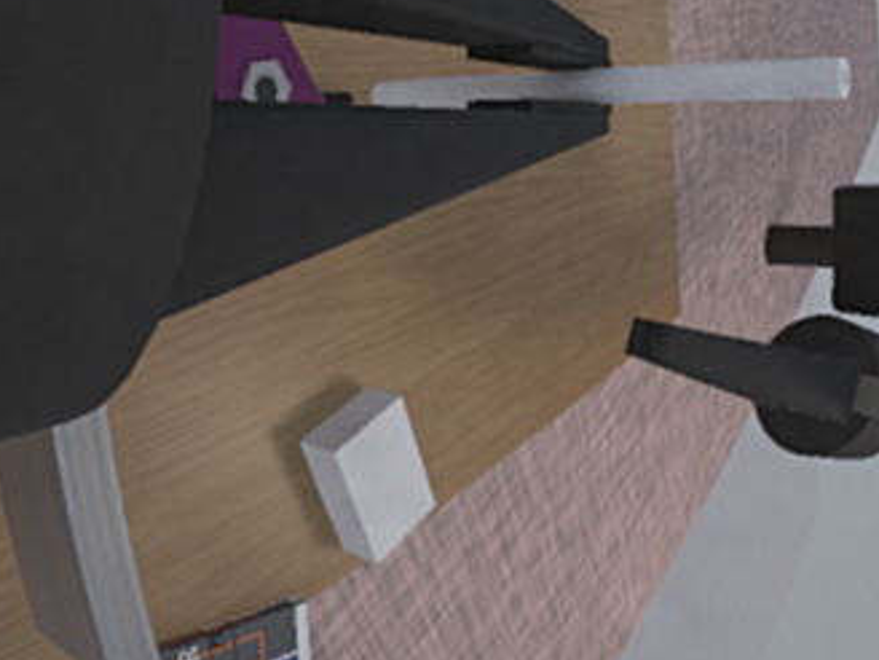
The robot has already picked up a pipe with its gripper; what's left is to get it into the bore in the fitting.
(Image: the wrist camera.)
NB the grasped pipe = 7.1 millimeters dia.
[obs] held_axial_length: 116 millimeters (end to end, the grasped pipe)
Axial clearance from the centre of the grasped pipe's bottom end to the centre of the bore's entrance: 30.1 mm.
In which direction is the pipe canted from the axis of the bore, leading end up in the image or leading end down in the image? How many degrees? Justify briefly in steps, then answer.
Leading end at (381, 96)
50 mm back along its center line: (540, 88)
If it were straight, that would be at (552, 89)
The difference has a component of 1.2 px up in the image
At about 4.64 px/mm, that's 1.2 / 4.64 = 0.3 mm
Its back end leans asin(0.3 / 50) = 0° that way
Final answer: 0°
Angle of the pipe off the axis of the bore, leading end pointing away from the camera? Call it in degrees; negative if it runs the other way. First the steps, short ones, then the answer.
If it were straight, the pipe would be seen about 48° from end-on
It's seen about 42° from end-on
Its back end leans 48 - 42 = 6° towards the camera, so its leading end points away from the camera
Final answer: 6
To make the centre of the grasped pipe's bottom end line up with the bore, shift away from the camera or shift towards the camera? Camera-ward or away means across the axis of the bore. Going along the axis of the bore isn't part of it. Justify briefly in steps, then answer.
Leading end at (381, 96), bore at (267, 90)
Gap along the axis ≈ 30.1 mm
Pushed straight in, it lands at (302, 99)
Its miss has a component of 34.9 px away from the camera
Scale that way ≈ 2.74 px/mm
Offset = 34.9 / 2.74 = 12.7 mm
Final answer: Towards
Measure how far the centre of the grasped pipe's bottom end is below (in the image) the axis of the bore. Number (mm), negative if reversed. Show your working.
Leading end at (381, 96), bore at (267, 90)
Gap along the axis ≈ 30.1 mm
Pushed straight in, it lands at (302, 99)
Its miss has a component of 11.2 px down in the image
Scale that way ≈ 3.72 px/mm
Offset = 11.2 / 3.72 = 3.0 mm
Final answer: 3.0
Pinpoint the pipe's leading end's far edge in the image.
(392, 95)
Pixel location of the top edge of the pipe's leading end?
(381, 82)
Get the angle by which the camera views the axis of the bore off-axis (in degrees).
40°
